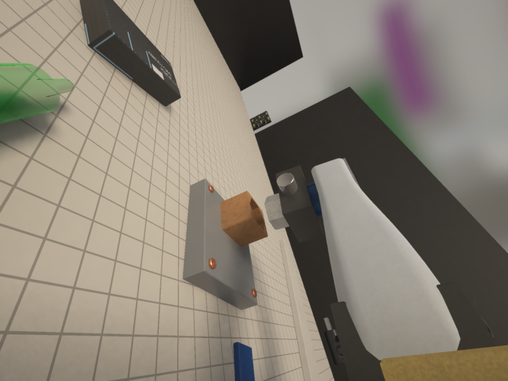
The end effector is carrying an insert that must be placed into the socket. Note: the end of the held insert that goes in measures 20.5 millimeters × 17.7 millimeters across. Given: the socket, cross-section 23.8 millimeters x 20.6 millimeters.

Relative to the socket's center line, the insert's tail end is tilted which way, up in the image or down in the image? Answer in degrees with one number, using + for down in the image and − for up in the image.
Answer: 5

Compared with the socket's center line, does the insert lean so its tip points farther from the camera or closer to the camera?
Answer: Farther
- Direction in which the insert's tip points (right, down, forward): [-0.91, 0.31, 0.26]
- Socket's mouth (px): (257, 213)

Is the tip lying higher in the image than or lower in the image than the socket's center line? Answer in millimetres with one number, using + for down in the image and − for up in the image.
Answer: 3

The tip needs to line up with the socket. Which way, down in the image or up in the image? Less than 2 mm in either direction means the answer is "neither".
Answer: Up
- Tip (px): (270, 213)

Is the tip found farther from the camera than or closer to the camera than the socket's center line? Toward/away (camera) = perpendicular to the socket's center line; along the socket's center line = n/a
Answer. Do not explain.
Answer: Closer

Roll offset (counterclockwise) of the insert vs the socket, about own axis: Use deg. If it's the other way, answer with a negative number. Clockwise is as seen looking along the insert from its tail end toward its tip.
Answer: 0
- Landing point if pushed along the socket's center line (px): (254, 219)
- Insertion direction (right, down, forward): [-0.90, 0.40, 0.20]
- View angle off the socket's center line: 77°
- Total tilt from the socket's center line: 6°
